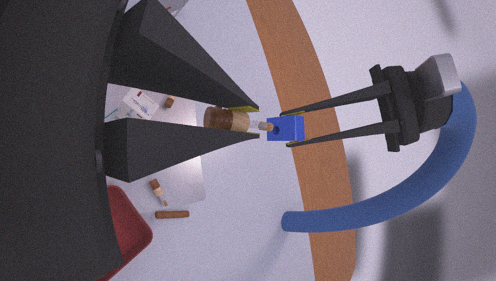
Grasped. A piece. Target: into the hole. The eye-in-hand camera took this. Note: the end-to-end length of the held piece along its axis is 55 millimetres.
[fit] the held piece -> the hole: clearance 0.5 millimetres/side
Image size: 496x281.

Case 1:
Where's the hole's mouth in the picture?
(275, 130)

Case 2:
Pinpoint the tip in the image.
(270, 127)

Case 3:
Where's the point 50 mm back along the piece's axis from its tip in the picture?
(213, 119)

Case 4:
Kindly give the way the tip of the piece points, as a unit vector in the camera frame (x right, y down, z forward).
[0.85, 0.08, 0.52]

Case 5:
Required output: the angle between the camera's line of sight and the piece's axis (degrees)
52 degrees

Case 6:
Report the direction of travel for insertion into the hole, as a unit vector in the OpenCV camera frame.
[0.69, -0.01, 0.73]

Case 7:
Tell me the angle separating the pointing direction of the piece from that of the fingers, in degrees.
37 degrees

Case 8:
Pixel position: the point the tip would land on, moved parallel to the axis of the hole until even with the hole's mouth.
(276, 127)

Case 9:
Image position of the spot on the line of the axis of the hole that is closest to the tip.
(269, 129)

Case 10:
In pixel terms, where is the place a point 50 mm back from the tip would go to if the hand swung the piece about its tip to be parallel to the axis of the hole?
(223, 123)

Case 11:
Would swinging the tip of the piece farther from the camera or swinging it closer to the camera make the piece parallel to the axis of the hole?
Farther

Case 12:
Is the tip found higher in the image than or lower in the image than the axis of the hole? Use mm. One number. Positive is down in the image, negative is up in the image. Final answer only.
-2

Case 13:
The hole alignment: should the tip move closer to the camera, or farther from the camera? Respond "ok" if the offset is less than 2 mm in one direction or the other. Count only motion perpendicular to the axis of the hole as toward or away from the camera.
ok
